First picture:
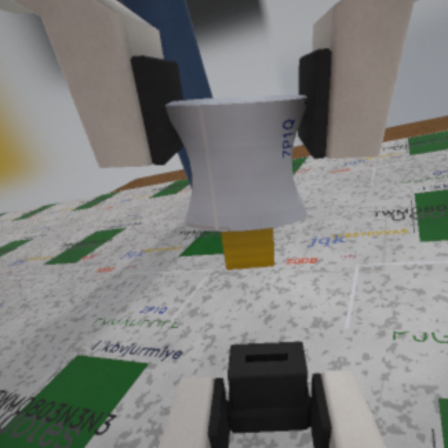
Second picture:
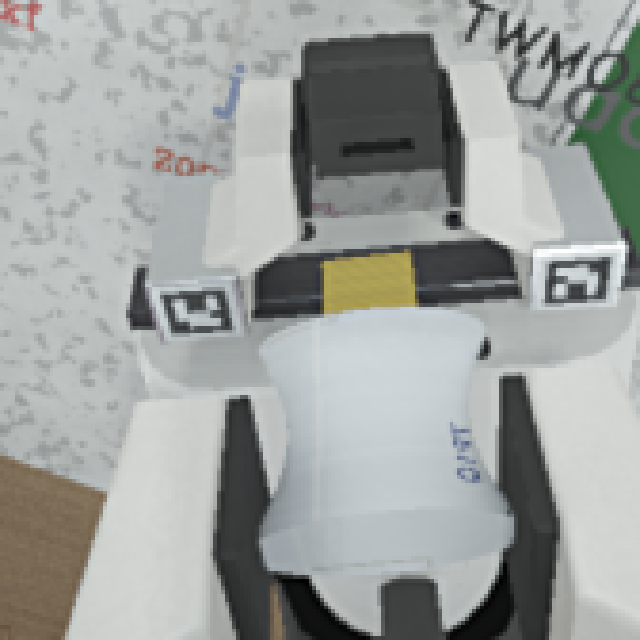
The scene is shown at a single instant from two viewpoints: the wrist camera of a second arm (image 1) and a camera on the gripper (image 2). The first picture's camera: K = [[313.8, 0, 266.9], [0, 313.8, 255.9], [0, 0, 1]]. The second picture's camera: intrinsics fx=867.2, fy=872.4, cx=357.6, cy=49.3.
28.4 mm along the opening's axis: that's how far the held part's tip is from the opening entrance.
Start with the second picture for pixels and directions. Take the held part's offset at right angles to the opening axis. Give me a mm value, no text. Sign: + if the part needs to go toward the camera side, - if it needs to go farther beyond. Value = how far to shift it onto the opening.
-3
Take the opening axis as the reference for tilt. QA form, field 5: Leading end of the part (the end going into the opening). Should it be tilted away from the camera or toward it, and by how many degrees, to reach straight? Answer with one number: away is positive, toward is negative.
2°
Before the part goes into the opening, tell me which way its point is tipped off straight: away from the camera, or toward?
Toward
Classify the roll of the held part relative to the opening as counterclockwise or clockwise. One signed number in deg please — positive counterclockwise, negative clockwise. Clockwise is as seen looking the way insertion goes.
3
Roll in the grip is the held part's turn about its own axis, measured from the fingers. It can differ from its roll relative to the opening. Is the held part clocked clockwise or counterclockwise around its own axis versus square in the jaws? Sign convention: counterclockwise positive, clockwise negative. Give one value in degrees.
3
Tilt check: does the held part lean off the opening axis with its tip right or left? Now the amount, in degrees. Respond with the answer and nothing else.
Right, 1 deg
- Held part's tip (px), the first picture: (250, 265)
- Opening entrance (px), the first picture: (267, 357)
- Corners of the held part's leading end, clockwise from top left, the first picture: (227, 265), (272, 261), (273, 266), (227, 270)
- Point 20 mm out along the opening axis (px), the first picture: (264, 301)
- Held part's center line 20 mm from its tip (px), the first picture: (243, 187)
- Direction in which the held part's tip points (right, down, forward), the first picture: [0.04, 0.85, 0.53]
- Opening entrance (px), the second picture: (377, 147)
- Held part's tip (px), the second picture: (367, 261)
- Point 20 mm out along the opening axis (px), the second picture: (386, 233)
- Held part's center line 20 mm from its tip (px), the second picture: (375, 394)
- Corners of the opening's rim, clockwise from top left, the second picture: (340, 143), (413, 137), (414, 150), (341, 156)
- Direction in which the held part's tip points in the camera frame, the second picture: [-0.04, -0.56, 0.83]
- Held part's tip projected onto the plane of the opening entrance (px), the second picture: (357, 132)
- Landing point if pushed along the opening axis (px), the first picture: (256, 349)
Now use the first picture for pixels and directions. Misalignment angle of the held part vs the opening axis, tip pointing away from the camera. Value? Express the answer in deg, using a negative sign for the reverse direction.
2
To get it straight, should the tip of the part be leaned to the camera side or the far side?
Lean it 2° to the camera side.
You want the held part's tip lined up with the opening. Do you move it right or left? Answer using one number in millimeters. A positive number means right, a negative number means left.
3
